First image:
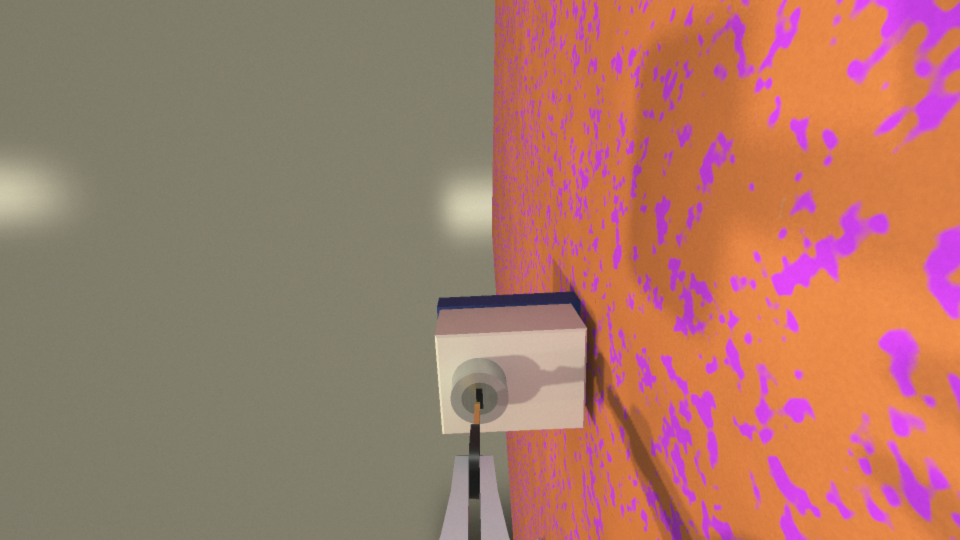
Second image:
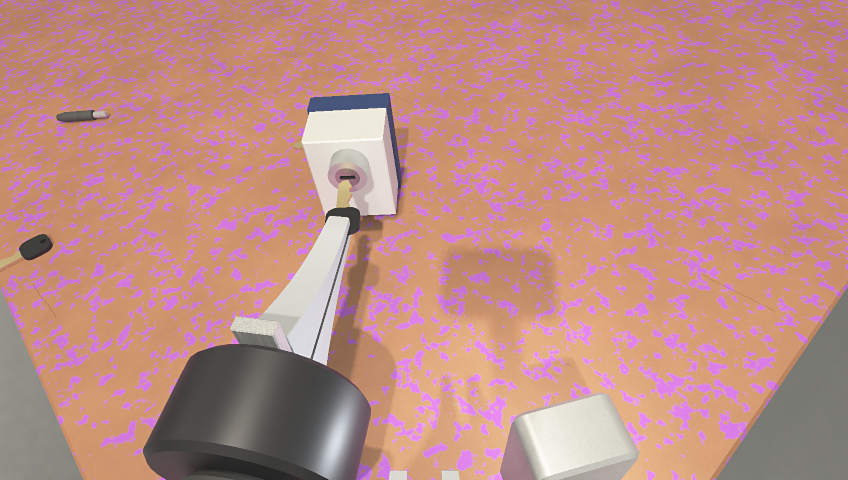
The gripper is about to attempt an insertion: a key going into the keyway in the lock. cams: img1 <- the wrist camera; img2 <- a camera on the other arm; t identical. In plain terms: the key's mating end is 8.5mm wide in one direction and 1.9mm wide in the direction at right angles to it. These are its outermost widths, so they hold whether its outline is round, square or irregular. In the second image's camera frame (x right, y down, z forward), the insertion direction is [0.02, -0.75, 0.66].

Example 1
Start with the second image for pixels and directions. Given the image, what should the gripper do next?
Swing the key's tail end 3° to the left and 3° away from the viewer, pivoting on its tip. Twist it 3° anticlockwise, as seen from its tail end. Move the key 0.8 mm away from the viewer. Then guide it straight in.
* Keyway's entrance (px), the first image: x=479, y=398
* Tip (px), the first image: x=477, y=405
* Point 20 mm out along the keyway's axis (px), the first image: x=480, y=430
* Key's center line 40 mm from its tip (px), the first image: x=473, y=475
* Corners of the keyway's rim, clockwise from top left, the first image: x=475, y=388, x=482, y=388, x=483, y=408, x=476, y=409
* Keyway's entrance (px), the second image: x=347, y=177
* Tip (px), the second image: x=346, y=181
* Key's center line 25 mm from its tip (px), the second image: x=343, y=211
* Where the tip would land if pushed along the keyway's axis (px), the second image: x=347, y=176
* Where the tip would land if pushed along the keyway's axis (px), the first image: x=477, y=398
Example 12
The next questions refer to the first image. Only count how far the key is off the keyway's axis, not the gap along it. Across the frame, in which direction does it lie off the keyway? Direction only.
left
